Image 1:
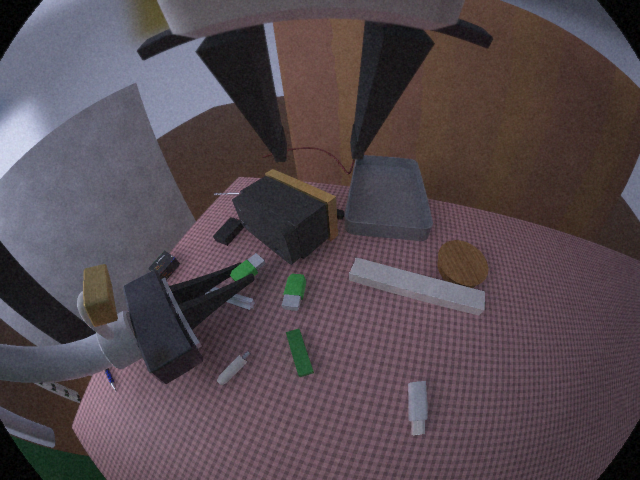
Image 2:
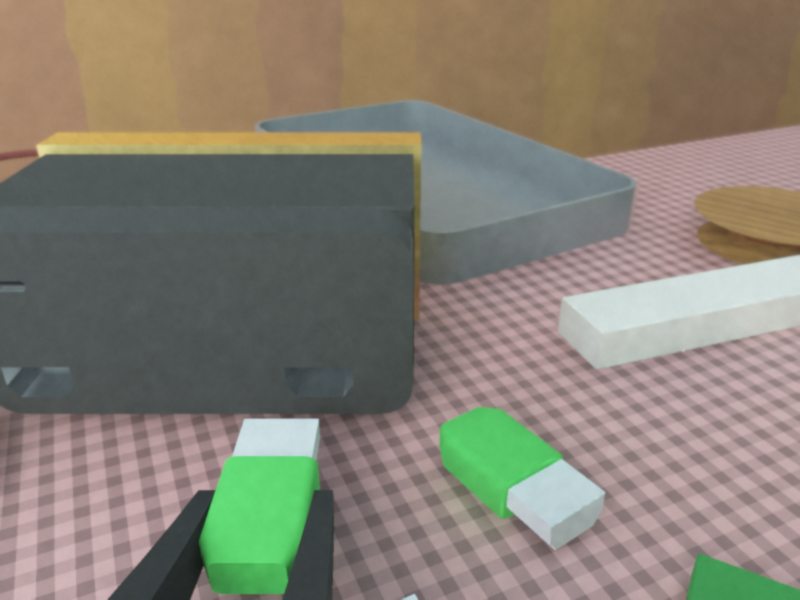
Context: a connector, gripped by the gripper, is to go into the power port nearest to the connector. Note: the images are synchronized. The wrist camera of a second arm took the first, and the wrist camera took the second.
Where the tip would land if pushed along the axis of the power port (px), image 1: (274, 248)
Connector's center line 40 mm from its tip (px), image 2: (254, 554)
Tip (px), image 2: (283, 433)
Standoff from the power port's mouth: 24 mm
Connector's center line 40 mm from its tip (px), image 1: (238, 277)
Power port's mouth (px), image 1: (278, 251)
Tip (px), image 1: (261, 259)
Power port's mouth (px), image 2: (319, 382)
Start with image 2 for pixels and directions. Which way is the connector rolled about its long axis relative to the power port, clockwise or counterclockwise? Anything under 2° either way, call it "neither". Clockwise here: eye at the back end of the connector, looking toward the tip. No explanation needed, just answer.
neither
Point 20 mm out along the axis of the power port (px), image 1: (266, 260)
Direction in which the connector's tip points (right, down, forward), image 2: [0.00, -0.48, 0.88]
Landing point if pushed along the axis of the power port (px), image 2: (295, 380)
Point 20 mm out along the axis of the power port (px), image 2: (311, 425)
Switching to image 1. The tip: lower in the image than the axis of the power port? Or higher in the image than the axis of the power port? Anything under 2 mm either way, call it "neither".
Higher
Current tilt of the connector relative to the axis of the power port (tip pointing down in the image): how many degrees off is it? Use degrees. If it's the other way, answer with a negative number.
0
